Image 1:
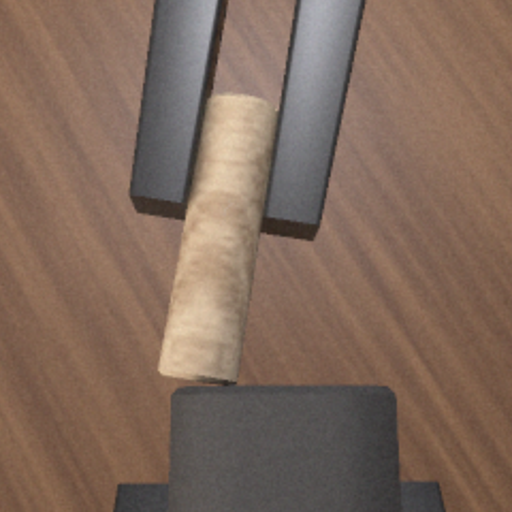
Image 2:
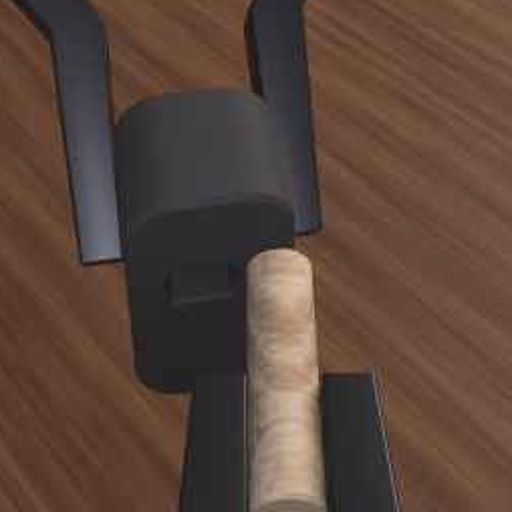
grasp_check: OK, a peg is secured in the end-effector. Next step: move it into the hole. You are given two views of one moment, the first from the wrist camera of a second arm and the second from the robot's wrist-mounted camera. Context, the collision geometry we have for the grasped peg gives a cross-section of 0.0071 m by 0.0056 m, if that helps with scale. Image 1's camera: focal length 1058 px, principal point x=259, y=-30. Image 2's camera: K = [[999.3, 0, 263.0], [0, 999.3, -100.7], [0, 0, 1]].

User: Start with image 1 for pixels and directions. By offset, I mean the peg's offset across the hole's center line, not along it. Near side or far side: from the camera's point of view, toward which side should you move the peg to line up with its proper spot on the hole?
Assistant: Far side

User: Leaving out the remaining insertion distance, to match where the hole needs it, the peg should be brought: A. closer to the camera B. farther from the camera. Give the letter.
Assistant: B

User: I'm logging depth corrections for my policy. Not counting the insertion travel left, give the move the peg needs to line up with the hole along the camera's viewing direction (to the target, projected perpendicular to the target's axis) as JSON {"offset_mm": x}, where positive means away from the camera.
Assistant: {"offset_mm": 2.4}

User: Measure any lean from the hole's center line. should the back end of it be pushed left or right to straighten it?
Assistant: left

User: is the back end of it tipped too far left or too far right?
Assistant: right

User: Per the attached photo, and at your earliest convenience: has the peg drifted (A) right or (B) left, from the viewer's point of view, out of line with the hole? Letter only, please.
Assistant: B

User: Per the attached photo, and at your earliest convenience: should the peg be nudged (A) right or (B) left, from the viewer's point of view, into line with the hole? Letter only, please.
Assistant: A
